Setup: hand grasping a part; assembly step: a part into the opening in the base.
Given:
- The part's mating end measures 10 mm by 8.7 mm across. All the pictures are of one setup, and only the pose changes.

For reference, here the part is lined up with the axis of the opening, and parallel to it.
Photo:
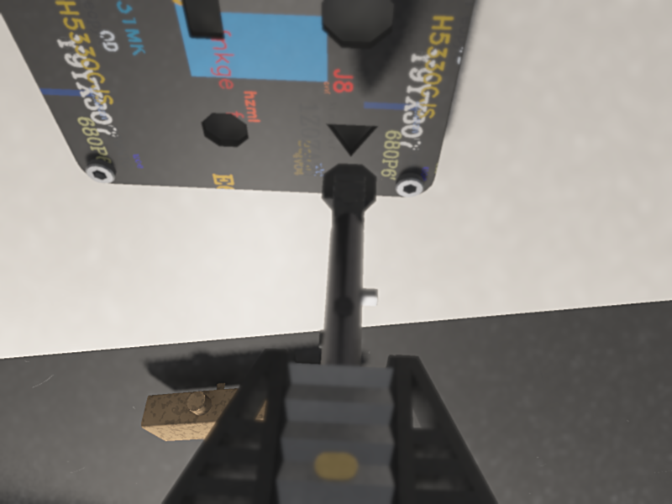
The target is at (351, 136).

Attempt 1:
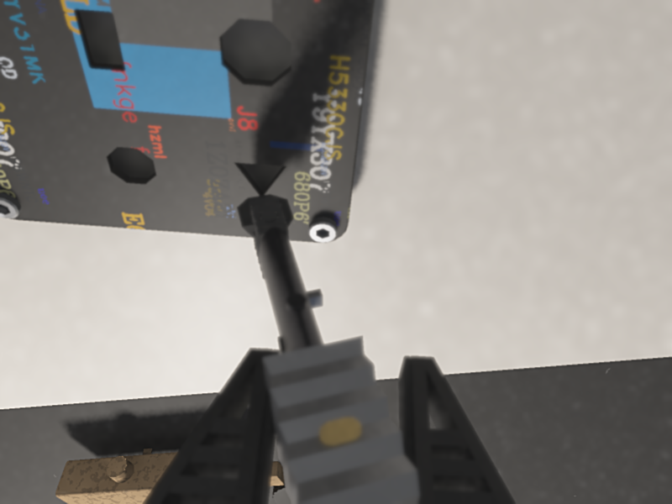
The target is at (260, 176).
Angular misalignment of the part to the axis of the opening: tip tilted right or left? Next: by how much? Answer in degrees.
17° left

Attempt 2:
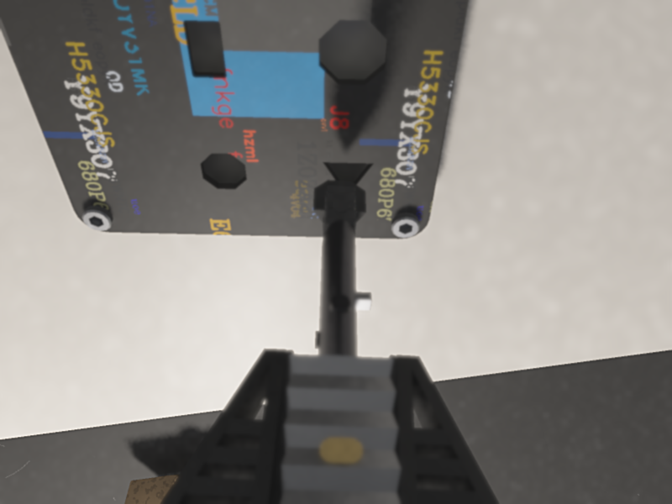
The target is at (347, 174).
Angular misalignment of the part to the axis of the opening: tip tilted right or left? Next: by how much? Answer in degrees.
0°

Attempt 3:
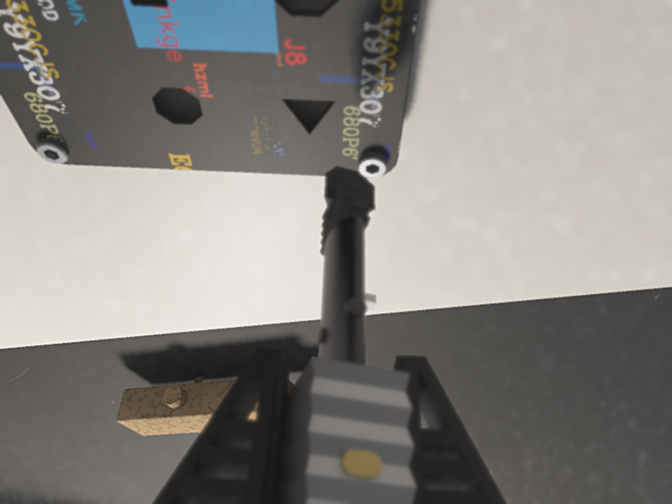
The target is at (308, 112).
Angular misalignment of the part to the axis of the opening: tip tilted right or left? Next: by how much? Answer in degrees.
1° left

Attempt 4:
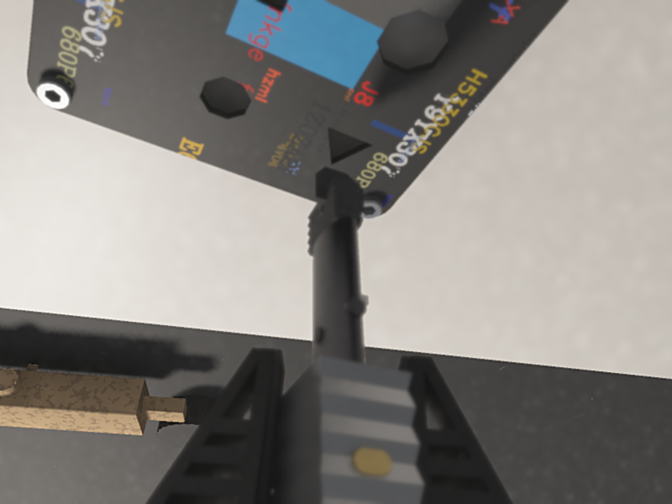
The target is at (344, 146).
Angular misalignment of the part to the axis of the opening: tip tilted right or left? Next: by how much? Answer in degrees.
2° left
